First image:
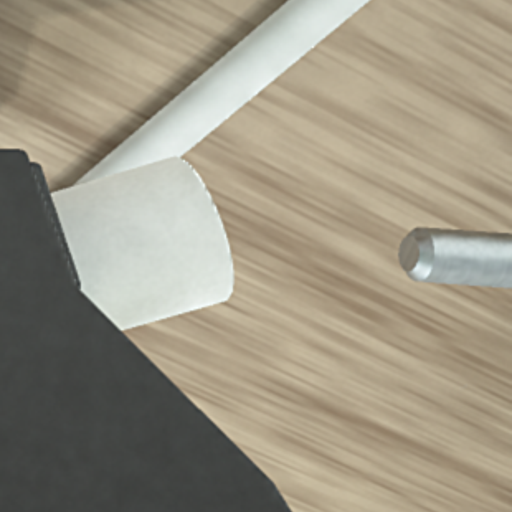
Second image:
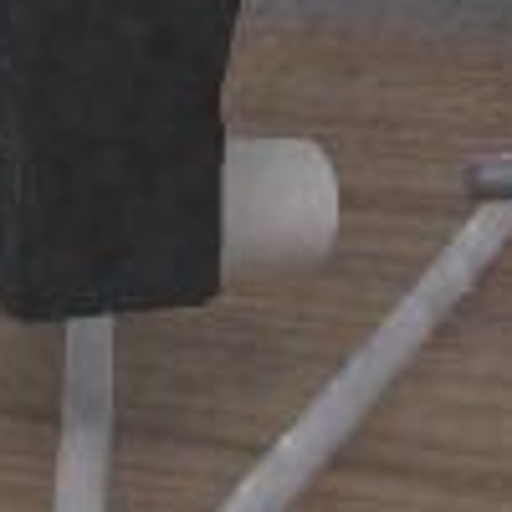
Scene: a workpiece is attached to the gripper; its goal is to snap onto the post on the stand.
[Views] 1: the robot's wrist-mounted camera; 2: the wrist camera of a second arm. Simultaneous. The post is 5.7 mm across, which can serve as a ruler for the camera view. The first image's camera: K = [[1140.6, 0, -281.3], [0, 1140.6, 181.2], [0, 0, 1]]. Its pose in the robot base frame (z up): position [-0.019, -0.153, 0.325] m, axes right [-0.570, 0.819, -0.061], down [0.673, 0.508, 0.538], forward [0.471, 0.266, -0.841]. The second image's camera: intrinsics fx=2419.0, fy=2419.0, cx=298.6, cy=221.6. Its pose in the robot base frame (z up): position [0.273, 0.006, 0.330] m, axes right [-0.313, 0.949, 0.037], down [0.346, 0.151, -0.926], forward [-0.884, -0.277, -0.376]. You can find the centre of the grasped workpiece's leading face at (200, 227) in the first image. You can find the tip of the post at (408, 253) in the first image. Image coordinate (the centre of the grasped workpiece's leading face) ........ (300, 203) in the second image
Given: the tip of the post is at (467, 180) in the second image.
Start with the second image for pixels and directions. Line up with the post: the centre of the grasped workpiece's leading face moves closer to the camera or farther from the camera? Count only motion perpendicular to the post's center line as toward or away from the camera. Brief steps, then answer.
The second image: leading end at (300, 203), post at (467, 180)
The first image: leading end at (200, 227), post at (408, 253)
Let g be the gap along the axis, d the offset away from the second image's camera, and s the offset downward in the second image
s ≈ 1.7 mm
In the second image it looks 20.4 mm out along the axis: 0.95 g + 0.3 d = 20.4
In the first image it looks -1.2 mm across the axis (down is positive): -0.98 d - 0.2 s = -1.2
Solving: g = 21.2 mm, d = 0.9 mm
So: closer

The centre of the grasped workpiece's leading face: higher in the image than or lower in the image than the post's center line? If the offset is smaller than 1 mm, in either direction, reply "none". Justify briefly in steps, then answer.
Leading end at (300, 203), post at (467, 180)
Gap along the axis ≈ 21.2 mm
Pushed straight on, it lands at (466, 194)
Its miss has a component of 14.2 px down in the image
Scale that way ≈ 8.1 px/mm
Offset = 14.2 / 8.1 = 1.8 mm
So: lower

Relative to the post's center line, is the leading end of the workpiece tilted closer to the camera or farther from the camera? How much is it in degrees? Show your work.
If it were straight, the workpiece would be seen about 76° from end-on
It's seen about 55° from end-on
Its rear end leans 76 - 55 = 21° closer to the camera, so its leading end points farther from the camera
So: farther, 21°

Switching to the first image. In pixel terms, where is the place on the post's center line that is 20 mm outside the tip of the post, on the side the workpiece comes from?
(216, 239)

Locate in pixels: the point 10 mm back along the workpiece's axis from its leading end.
(107, 254)

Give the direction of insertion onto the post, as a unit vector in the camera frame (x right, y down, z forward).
[1.00, 0.07, -0.03]

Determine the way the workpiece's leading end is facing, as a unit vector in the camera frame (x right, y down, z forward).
[0.95, -0.30, -0.10]

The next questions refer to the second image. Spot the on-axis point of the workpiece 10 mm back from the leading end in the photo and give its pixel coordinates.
(232, 208)

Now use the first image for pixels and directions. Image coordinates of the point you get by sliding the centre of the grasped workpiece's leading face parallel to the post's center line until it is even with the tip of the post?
(400, 241)
